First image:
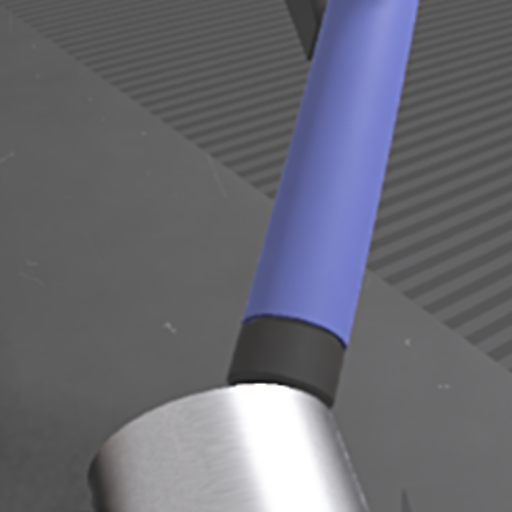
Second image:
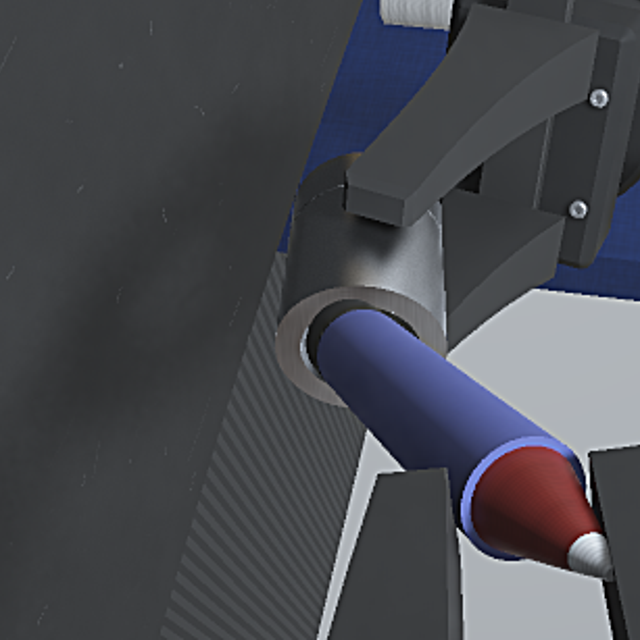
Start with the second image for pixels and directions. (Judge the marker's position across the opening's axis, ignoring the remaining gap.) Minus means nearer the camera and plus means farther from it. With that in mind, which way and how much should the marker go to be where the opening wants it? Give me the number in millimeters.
+11 mm
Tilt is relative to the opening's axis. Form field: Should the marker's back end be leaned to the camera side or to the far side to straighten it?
The back end should be leaned 29.8° to the far side.
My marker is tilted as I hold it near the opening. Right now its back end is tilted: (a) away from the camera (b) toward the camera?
b
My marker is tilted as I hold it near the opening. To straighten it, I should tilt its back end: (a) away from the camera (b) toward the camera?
a
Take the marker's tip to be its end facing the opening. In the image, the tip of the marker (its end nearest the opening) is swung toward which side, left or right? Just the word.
left
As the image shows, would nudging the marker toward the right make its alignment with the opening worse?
No
